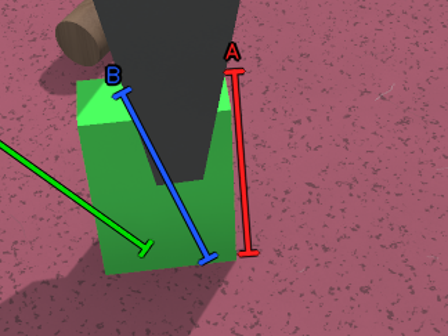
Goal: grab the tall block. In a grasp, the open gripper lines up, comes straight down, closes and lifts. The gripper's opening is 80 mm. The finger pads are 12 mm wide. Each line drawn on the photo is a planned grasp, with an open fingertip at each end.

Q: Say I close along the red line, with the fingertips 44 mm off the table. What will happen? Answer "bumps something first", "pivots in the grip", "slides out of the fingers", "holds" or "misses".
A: holds
